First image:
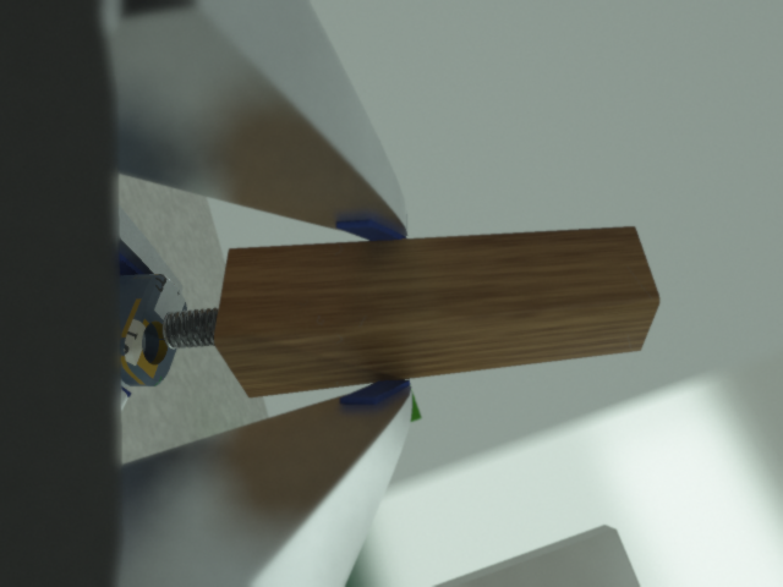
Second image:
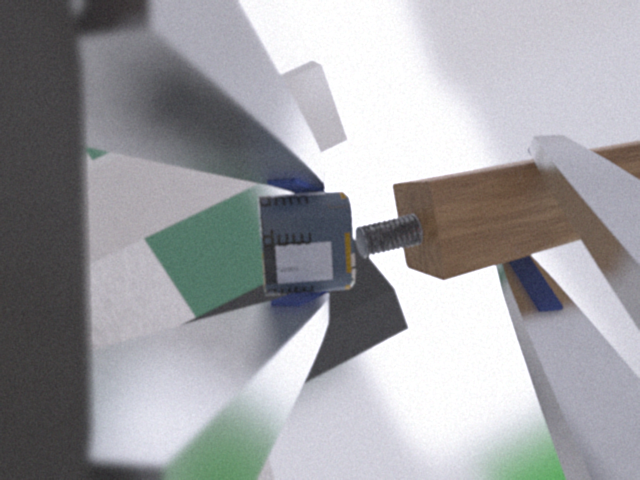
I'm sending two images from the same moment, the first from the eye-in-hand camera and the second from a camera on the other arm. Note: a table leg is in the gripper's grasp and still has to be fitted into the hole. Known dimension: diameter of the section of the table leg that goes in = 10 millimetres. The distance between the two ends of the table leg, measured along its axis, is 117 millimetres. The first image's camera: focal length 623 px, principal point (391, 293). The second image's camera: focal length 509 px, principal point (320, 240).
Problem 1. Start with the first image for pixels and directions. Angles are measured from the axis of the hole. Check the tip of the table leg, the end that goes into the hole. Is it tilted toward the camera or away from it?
Toward the camera
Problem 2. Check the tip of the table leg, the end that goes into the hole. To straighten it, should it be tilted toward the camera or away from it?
Away from it
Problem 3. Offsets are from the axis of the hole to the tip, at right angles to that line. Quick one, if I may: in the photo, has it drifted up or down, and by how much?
Up, 3.1 mm
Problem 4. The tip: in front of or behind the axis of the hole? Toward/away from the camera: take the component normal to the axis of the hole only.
behind
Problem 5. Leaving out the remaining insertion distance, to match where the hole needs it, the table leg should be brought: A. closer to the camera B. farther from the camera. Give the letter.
A
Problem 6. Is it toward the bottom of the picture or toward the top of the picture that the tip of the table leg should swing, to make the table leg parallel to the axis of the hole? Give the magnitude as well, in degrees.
up, 4°
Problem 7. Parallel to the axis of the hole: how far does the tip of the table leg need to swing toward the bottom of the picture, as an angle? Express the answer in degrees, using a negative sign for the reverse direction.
-4
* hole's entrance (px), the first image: (155, 342)
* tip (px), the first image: (170, 330)
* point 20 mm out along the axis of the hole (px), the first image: (226, 342)
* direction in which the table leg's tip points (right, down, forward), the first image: [-0.99, 0.09, 0.08]
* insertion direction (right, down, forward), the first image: [-0.97, 0.03, 0.23]
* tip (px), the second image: (360, 242)
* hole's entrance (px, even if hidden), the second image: (348, 253)
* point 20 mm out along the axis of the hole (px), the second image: (413, 248)
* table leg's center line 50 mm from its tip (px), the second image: (507, 207)
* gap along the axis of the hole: 3.4 mm
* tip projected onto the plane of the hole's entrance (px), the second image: (348, 242)
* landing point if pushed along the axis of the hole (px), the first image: (158, 330)
